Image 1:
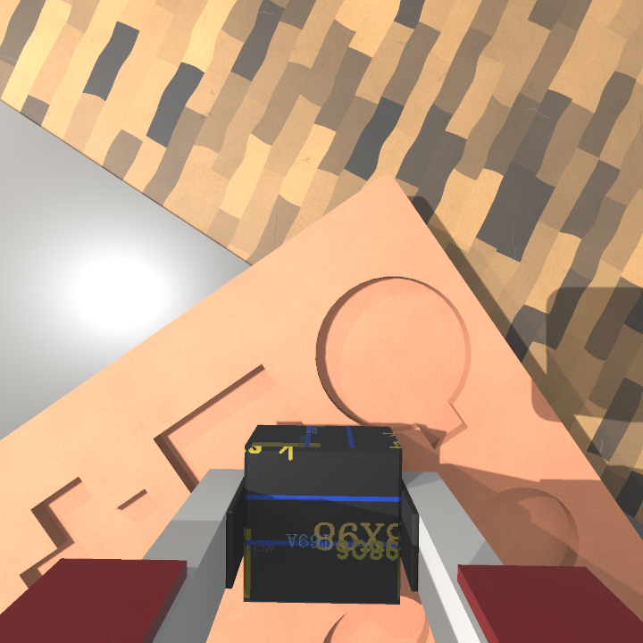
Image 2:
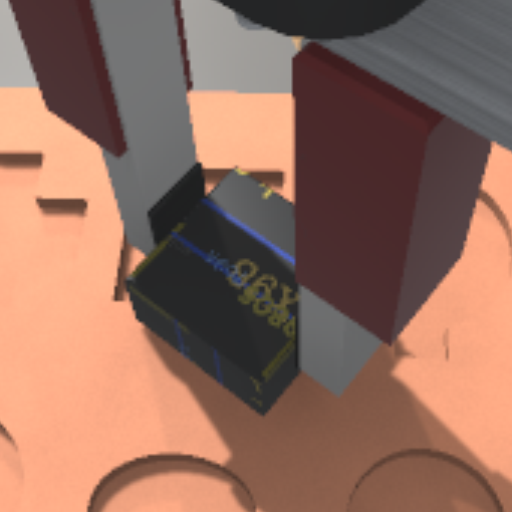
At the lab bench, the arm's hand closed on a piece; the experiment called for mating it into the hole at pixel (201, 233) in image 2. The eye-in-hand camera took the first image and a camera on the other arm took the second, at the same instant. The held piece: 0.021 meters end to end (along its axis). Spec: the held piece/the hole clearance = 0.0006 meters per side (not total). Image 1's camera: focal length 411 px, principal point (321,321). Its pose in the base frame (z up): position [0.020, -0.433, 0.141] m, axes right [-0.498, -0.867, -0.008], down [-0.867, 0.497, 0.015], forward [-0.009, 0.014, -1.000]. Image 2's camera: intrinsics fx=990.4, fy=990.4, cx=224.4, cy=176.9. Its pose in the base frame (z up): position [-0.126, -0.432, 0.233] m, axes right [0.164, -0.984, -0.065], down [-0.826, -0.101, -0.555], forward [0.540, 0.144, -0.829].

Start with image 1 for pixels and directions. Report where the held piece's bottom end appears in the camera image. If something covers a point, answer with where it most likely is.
(322,490)

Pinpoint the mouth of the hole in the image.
(244,455)

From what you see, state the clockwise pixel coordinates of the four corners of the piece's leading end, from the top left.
(260,426), (386,428), (384,552), (259,551)

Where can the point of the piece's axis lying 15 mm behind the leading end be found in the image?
(322,514)

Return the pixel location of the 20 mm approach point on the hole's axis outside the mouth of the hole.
(229,483)

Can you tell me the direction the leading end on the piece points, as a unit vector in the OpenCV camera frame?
[0.01, -0.01, 1.00]

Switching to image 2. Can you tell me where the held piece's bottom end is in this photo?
(250,308)

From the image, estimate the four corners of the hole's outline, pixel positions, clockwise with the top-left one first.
(134,166), (284,171), (276,308), (112,301)

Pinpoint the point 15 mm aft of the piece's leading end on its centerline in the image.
(247,278)

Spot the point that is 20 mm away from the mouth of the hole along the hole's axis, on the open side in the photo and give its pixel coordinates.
(194,190)

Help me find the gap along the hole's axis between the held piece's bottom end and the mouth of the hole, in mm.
1.9 mm

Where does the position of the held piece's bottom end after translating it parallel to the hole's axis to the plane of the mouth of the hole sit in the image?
(251,311)

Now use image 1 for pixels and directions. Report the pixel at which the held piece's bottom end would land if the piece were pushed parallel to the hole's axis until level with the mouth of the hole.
(322,487)

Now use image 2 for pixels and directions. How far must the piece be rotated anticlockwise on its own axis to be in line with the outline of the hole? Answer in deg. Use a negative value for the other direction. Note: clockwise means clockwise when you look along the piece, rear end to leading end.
35

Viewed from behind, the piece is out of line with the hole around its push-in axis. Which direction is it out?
Clockwise

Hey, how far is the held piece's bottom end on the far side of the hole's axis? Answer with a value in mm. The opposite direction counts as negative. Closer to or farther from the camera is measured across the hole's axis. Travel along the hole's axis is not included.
-23.2

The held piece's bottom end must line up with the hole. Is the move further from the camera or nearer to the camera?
further

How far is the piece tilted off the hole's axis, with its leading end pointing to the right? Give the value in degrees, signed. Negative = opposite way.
0
